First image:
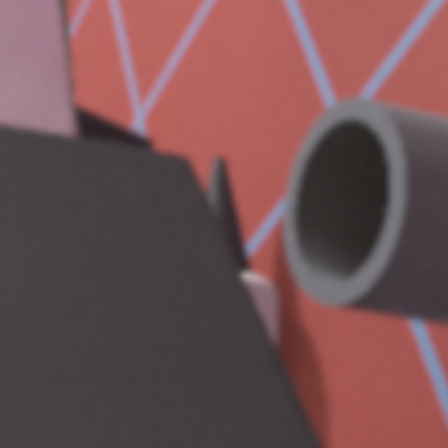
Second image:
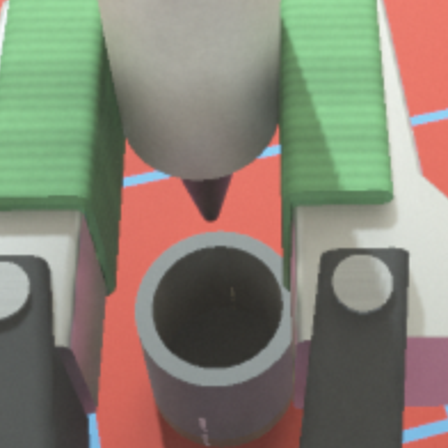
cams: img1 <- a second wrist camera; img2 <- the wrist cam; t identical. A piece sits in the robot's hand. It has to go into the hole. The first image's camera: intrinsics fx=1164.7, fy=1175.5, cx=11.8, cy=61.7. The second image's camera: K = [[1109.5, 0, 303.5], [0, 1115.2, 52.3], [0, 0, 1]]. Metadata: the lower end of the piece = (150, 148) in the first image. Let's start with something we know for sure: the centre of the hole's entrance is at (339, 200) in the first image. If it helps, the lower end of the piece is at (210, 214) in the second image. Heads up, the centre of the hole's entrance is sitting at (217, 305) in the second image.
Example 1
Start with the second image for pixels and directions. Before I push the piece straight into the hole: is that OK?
Yes. It's lined up and straight, so slide it straight in.
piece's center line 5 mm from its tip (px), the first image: (103, 138)
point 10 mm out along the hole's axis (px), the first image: (253, 182)
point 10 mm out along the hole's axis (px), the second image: (214, 270)
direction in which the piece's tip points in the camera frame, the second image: [-0.02, 0.61, 0.79]
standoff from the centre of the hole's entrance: 21.4 mm
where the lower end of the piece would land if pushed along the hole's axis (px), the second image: (218, 294)
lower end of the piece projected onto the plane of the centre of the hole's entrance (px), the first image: (337, 187)

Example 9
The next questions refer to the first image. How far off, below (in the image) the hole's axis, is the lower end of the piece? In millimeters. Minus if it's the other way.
-1.2
